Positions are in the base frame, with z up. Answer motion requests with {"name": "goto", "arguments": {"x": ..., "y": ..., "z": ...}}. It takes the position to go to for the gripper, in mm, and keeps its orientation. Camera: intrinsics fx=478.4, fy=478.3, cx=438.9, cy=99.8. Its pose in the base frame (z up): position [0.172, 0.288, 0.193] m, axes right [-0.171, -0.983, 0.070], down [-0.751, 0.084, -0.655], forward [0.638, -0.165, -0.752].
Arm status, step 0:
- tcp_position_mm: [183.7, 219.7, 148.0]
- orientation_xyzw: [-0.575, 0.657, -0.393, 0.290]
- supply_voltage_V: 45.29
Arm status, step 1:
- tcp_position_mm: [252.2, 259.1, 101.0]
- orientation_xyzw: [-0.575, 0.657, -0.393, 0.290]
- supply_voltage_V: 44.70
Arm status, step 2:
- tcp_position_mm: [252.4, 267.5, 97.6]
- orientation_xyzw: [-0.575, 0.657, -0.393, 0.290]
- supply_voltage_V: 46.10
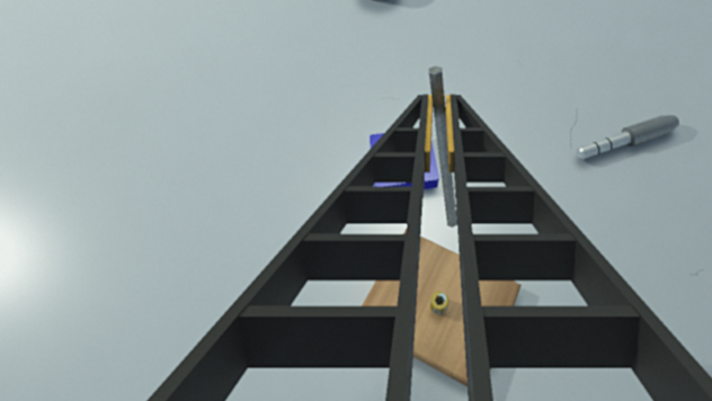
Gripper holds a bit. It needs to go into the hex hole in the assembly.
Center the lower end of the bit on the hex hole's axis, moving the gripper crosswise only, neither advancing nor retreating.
{"name": "goto", "arguments": {"x": 243.0, "y": 270.0, "z": 97.6}}
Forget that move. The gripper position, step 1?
[252.2, 259.1, 101.0]
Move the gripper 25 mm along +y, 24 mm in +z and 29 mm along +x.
{"name": "goto", "arguments": {"x": 281.4, "y": 292.5, "z": 121.6}}
